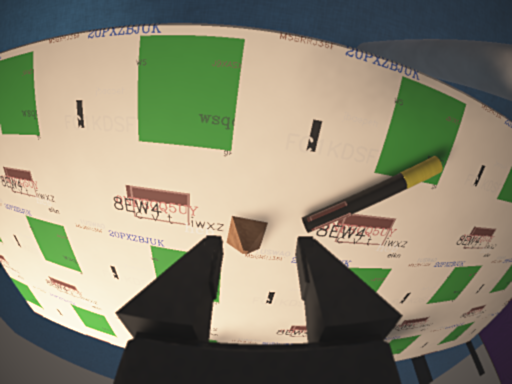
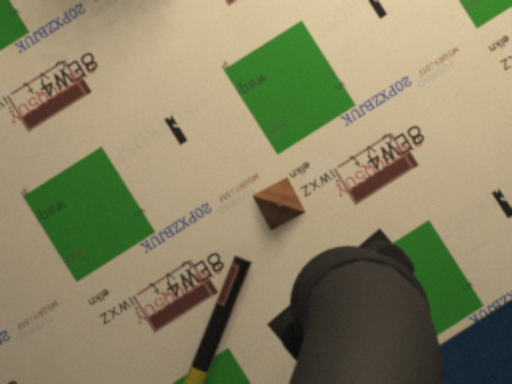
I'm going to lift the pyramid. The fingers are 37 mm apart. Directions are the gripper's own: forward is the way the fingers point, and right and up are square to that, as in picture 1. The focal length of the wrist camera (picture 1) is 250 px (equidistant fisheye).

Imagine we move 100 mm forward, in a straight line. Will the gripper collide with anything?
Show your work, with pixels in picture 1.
Path of the gripper's tip: [259, 245] to [260, 164]
Height above the table: 93 mm to -7 mm
After 94 mm, a finger hits the table at [284, 160].
Answer: Yes.

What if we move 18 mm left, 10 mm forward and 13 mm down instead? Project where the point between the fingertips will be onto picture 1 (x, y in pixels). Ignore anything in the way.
[227, 250]

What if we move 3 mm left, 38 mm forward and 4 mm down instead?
[254, 209]

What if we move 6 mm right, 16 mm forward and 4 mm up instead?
[270, 221]

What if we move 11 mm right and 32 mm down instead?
[278, 284]

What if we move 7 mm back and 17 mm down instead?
[259, 278]

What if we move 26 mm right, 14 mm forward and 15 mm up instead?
[309, 205]
